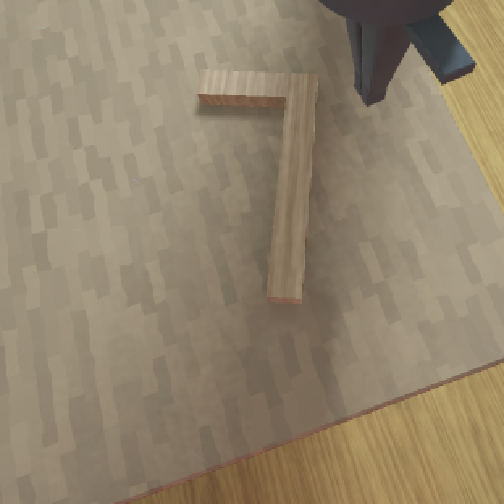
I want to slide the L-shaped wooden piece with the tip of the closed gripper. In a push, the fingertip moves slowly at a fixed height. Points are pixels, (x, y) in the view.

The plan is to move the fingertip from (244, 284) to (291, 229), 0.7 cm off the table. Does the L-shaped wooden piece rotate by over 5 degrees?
Yes.
